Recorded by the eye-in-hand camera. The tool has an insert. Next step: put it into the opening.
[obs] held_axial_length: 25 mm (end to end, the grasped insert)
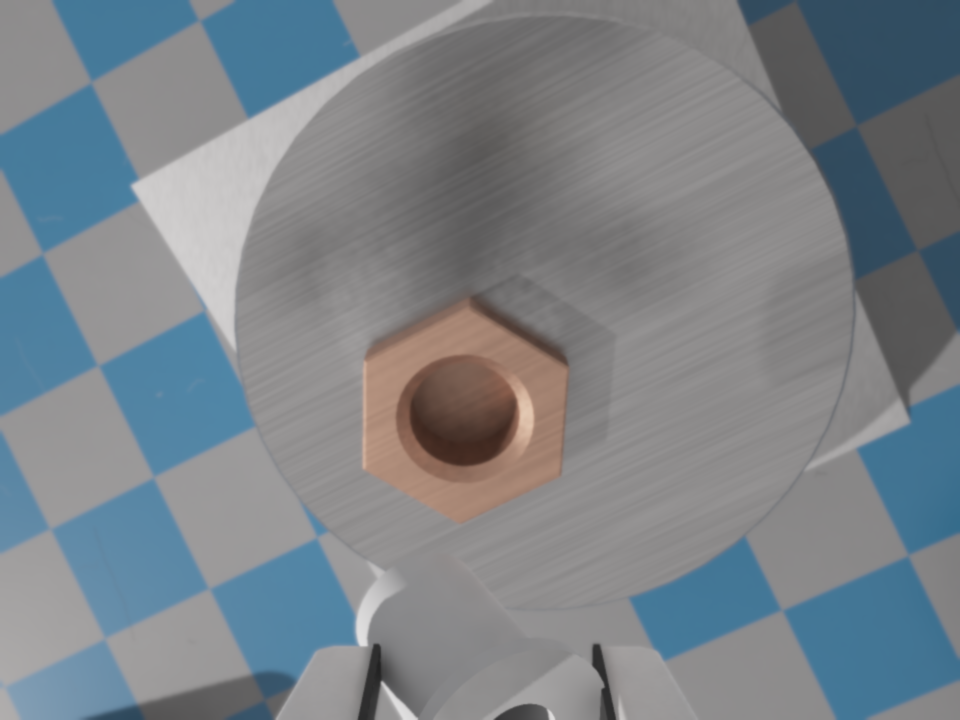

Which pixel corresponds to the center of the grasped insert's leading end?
(419, 612)
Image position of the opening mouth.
(464, 420)
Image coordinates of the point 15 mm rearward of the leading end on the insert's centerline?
(472, 685)
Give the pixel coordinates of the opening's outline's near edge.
(467, 367)
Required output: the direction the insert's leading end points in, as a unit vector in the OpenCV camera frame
[-0.43, -0.31, 0.85]
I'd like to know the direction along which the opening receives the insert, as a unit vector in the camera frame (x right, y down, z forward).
[-0.01, -0.30, 0.95]
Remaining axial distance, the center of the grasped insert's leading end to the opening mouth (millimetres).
30.3 mm
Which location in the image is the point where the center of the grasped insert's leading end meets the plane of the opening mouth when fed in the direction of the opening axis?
(429, 502)
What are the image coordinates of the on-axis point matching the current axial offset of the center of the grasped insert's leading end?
(463, 513)
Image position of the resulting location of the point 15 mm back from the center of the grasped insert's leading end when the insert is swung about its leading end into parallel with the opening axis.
(412, 689)
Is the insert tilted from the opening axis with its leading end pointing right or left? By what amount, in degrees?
25.3° left
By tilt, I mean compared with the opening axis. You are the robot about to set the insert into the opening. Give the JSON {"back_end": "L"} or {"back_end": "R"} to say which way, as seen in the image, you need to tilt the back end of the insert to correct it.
{"back_end": "L"}
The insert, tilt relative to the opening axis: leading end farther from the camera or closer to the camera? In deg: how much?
0.6° closer
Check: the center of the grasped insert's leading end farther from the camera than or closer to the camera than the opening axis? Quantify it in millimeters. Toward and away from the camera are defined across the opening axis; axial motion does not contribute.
13.7 mm farther
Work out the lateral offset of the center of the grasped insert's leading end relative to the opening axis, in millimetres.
14.4
